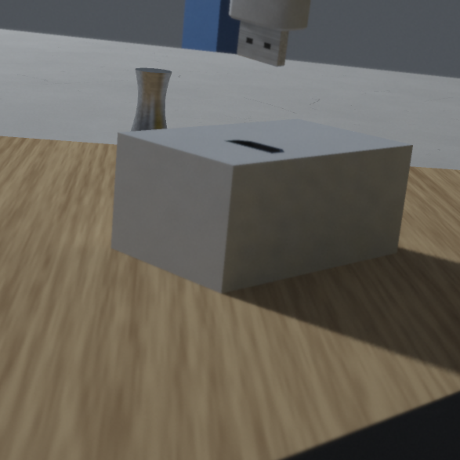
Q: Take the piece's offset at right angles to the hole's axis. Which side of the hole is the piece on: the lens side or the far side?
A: the far side

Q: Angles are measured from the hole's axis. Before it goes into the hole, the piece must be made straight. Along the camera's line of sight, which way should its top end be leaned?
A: Away from the camera

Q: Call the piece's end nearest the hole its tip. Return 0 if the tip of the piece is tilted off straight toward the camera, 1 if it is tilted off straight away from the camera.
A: 1

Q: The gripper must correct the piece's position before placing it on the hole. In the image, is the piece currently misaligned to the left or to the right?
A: To the left

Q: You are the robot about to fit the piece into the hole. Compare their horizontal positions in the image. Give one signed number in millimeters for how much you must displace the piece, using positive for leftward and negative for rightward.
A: -1 mm
